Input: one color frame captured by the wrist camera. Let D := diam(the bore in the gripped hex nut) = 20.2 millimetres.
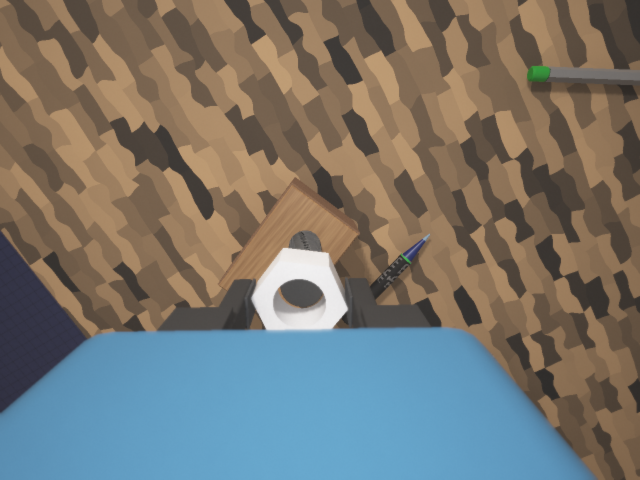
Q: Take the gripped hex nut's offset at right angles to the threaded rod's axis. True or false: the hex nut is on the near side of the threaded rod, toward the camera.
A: True

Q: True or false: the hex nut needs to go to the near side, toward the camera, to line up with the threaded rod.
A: False
